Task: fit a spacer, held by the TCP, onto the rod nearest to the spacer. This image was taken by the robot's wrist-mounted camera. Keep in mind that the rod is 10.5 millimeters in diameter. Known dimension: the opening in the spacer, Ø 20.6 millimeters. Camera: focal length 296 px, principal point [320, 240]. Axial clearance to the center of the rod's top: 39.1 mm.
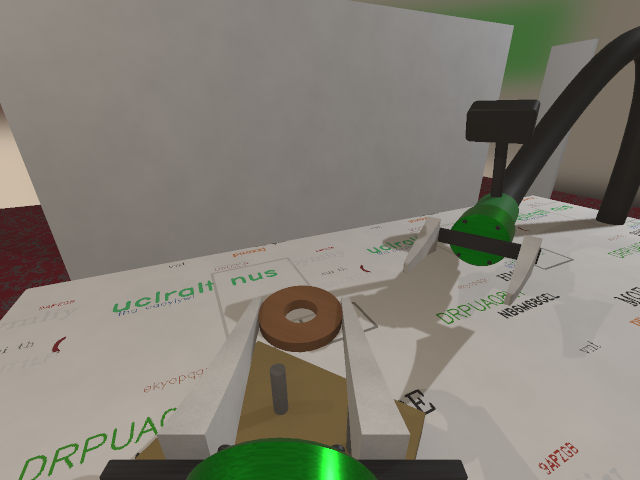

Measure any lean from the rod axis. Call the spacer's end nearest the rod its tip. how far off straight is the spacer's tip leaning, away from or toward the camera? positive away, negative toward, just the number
+5°
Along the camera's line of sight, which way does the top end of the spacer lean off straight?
Toward the camera
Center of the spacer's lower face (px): [300, 319]
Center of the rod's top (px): [277, 369]
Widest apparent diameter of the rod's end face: 16 px
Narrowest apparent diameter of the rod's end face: 12 px
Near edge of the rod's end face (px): [277, 375]
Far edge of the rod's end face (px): [277, 363]
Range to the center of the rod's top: 21.7 cm
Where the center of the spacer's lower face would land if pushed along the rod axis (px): [303, 366]
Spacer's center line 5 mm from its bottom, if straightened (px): [300, 313]
